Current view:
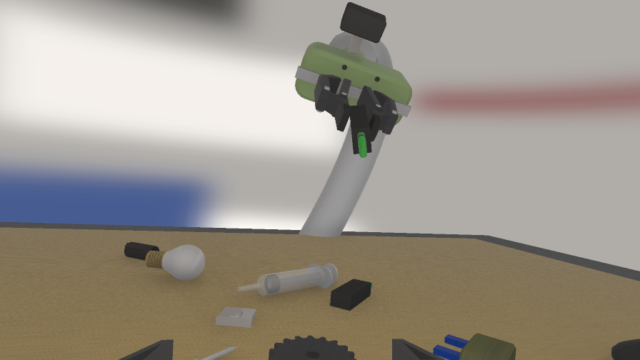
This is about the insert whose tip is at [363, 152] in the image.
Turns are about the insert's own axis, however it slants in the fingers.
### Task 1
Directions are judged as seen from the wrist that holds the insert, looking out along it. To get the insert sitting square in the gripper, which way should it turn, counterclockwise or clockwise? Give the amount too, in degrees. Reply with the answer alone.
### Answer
26.6° counterclockwise

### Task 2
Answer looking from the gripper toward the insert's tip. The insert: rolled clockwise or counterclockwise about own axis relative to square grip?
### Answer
Clockwise

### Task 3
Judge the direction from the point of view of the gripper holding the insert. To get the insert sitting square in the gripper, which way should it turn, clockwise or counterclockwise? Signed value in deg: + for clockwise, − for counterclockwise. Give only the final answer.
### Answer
-26.6

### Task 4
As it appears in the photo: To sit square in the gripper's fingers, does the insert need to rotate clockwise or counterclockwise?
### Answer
Clockwise

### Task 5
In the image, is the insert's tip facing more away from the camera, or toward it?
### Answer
Toward
